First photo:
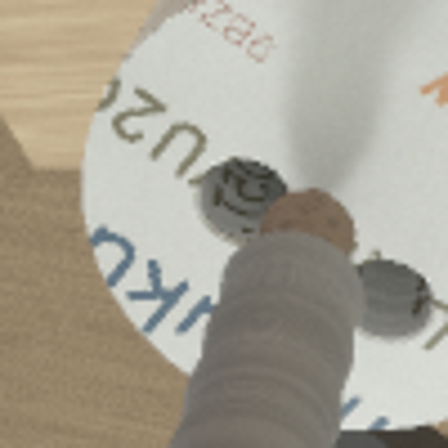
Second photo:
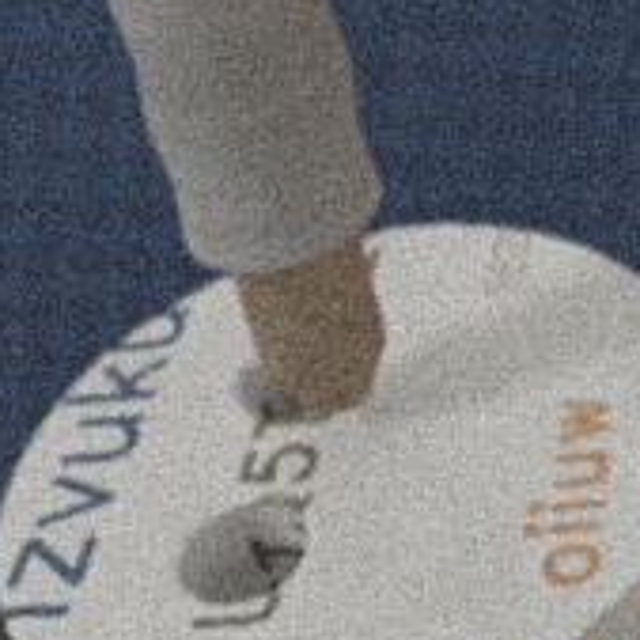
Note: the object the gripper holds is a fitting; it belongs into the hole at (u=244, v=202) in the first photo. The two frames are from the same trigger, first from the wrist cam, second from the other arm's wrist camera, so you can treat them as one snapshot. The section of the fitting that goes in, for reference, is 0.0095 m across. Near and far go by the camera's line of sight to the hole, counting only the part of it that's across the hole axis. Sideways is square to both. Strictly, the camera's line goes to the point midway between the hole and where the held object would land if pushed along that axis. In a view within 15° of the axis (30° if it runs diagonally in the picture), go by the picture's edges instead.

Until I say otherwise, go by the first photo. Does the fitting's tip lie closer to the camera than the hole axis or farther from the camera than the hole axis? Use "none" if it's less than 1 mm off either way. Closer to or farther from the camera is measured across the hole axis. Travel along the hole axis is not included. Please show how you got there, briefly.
The first photo: tip at (313, 211), hole at (244, 202)
The second photo: tip at (337, 390), hole at (297, 373)
Let g be the gap along the axis, d the offset away from the first photo's camera, and s the offset to the right in the first photo
s ≈ 7.1 mm
In the first photo it looks -1.6 mm out along the axis: 0.53 g + 0.85 d - 0.03 s = -1.6
In the second photo it looks -2.3 mm out along the axis: 0.81 g + 0.07 d - 0.58 s = -2.3
Solving: g = 2.5 mm, d = -3.2 mm
So: Closer
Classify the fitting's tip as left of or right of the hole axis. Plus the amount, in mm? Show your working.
Tip at (313, 211), hole at (244, 202)
Gap along the axis ≈ 2.6 mm
Pushed straight in, it lands at (317, 198)
Its miss has a component of 68.1 px right
Scale that way ≈ 9.57 px/mm
Offset = 68.1 / 9.57 = 7.1 mm
So: Right, 7.1 mm
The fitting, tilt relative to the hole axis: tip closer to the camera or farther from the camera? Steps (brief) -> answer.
If it were straight, the fitting would be seen about 32° from end-on
It's seen about 30° from end-on
Its tail end leans 32 - 30 = 2° closer to the camera, so its tip points farther from the camera
So: Farther
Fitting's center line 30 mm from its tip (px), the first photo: (271, 374)
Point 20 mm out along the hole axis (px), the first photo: (205, 307)
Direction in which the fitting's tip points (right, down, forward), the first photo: [0.02, -0.61, 0.80]
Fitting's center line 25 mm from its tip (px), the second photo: (251, 102)
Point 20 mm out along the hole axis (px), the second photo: (219, 162)
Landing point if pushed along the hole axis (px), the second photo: (347, 416)
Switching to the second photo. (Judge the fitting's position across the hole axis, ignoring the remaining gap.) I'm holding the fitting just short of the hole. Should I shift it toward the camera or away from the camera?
I should shift it away from the camera.
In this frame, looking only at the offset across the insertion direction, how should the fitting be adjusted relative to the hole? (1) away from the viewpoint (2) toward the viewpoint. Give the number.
1
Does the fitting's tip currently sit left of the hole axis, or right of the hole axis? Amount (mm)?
Right, 2.5 mm
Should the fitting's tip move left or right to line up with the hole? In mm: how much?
Left, 2.5 mm
